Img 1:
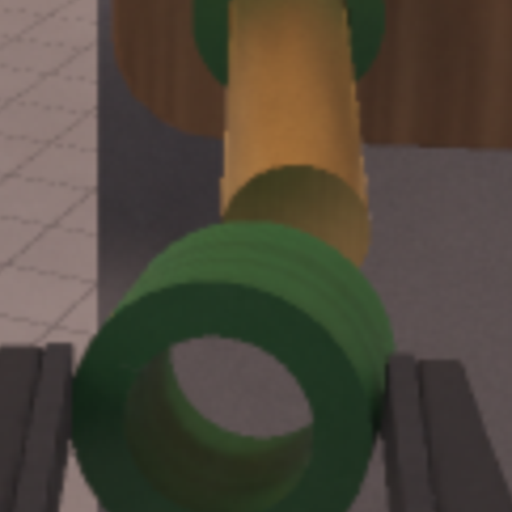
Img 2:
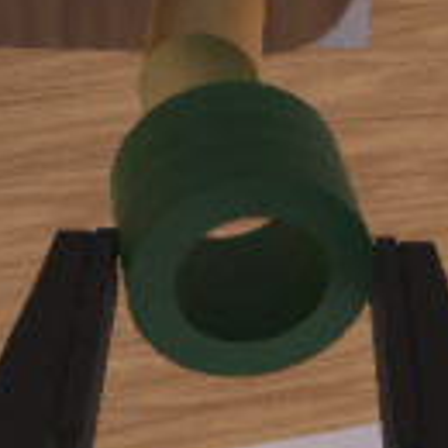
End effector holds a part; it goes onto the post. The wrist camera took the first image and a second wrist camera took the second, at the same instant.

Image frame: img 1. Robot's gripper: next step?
Tilt the part's back end 9.6 degrees to the right and 8.9 degrees further from the camera, pivoting on its leading end. Shift the part 3 mm to the right. Then push it straight on.
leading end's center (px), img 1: [256, 355]
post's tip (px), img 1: [295, 233]
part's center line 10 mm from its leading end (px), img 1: [227, 411]
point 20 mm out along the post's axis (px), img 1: [299, 368]
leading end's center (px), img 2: [225, 178]
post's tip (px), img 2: [199, 90]
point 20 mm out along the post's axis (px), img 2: [189, 195]
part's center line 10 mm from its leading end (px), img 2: [245, 257]
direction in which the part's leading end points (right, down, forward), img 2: [-0.14, -0.63, 0.77]
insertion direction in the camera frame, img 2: [0.04, -0.51, 0.86]
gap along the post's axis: 18 mm
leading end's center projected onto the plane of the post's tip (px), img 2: [230, 87]
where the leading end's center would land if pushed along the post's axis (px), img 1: [257, 237]
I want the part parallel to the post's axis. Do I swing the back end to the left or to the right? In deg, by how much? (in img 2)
left, 10.5 degrees
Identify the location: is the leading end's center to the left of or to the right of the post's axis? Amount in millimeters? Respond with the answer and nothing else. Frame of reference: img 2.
right, 3 mm
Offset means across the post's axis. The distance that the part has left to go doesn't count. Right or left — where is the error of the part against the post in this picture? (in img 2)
Right
